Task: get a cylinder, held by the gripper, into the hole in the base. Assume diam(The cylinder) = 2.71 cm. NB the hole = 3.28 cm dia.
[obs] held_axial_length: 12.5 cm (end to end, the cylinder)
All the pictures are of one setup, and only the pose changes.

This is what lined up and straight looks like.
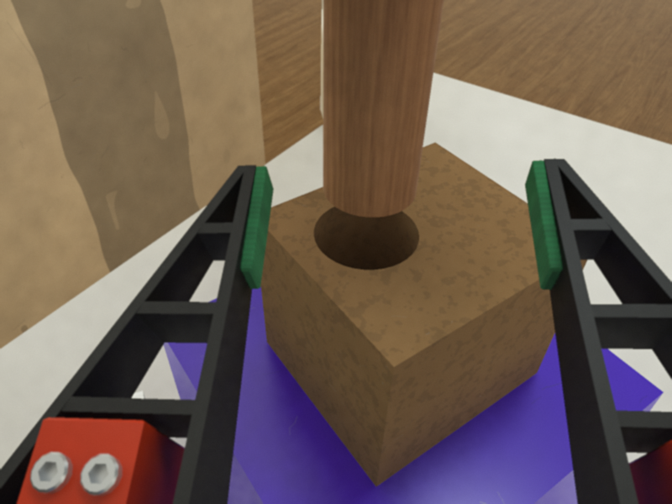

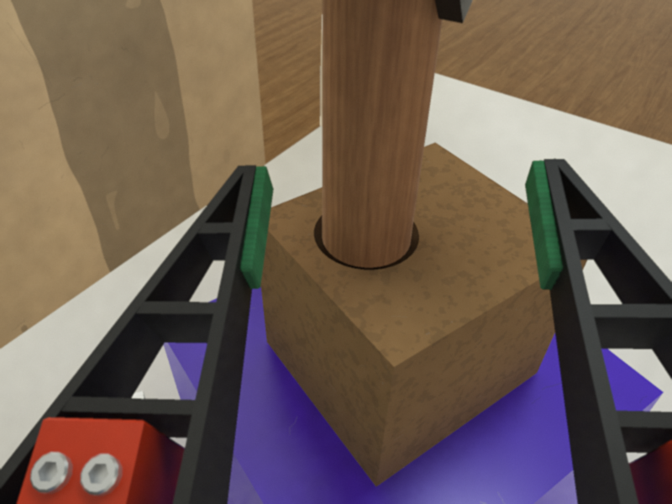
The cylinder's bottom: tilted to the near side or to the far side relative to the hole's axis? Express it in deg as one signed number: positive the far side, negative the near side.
0

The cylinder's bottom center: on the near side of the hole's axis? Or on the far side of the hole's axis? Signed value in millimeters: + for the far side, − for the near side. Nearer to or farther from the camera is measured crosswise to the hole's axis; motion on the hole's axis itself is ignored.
-2.7

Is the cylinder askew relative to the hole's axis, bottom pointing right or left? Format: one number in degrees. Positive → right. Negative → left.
0

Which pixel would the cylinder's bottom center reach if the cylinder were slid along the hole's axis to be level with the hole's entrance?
(366, 238)

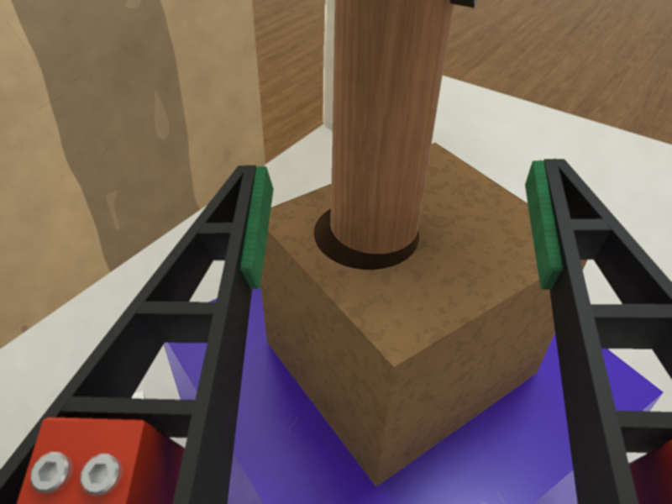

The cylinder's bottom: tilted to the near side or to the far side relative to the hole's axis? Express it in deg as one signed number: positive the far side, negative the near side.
0

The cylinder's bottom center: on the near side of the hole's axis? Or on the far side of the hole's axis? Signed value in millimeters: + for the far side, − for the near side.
1.3

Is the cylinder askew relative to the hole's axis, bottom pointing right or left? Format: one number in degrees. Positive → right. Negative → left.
0

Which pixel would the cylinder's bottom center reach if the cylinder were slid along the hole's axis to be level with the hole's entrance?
(373, 230)

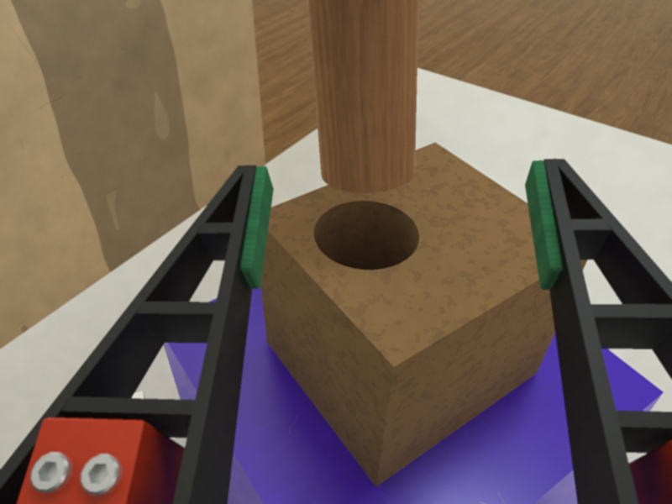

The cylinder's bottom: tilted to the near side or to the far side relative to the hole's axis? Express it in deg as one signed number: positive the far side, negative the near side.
-10

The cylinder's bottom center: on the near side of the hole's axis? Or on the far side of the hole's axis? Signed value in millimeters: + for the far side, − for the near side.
2.7

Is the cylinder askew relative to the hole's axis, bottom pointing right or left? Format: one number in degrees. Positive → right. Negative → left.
5

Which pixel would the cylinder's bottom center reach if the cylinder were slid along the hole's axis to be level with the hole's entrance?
(364, 227)

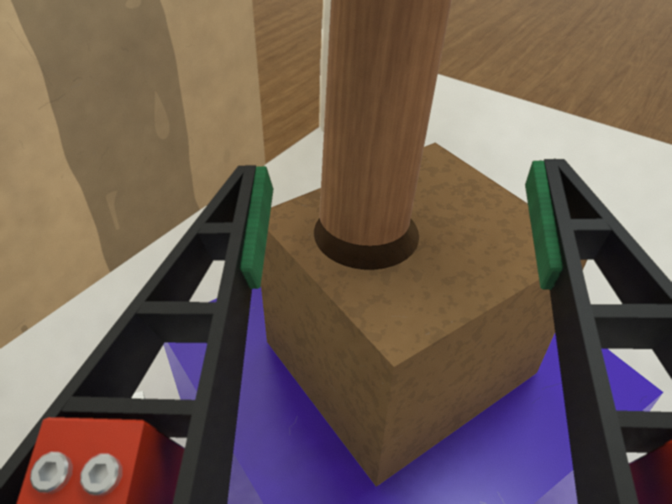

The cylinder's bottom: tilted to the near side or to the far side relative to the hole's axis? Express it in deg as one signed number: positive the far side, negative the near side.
-2

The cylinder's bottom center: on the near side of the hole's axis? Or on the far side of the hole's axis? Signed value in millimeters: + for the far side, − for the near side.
-2.1

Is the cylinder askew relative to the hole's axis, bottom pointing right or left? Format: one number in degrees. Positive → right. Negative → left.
-2

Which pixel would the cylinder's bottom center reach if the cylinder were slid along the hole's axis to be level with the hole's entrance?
(363, 237)

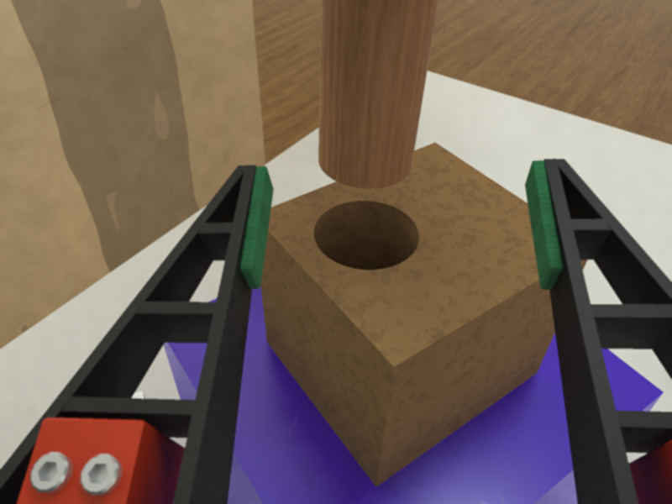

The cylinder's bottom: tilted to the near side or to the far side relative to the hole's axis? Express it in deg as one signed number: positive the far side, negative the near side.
0

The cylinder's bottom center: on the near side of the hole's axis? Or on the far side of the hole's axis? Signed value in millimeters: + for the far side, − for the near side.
4.4

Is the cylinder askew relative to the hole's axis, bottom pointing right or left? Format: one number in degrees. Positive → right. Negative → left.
-1

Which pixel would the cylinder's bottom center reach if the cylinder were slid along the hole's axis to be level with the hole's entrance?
(361, 223)

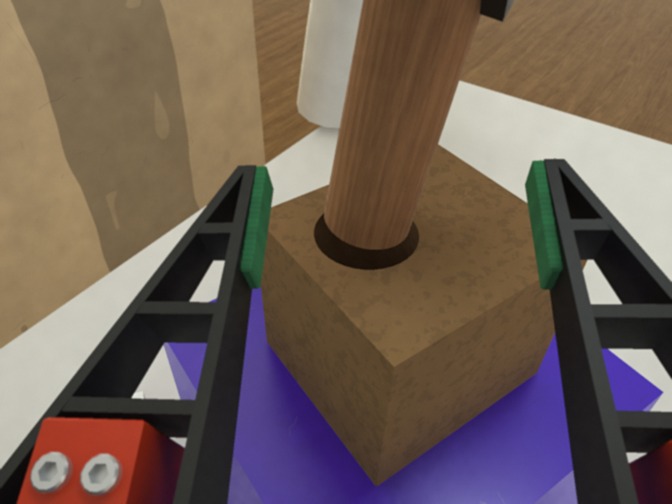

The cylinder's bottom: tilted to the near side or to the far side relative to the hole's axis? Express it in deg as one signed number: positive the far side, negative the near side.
1

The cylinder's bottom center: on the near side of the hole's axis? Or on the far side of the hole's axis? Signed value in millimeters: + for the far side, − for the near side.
3.1

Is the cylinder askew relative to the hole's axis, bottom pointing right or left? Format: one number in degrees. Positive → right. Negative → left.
-8

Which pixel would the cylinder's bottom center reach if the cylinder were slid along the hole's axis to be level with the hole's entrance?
(366, 226)

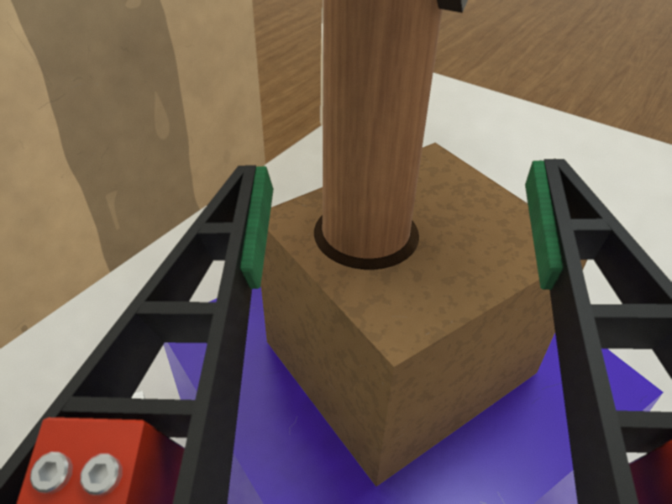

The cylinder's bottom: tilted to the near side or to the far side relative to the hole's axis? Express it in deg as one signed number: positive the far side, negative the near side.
0

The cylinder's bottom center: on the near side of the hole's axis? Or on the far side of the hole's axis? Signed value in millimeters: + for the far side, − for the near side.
-0.1

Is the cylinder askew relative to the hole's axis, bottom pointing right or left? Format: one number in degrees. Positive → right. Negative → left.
0

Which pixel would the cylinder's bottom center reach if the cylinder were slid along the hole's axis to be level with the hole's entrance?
(365, 233)
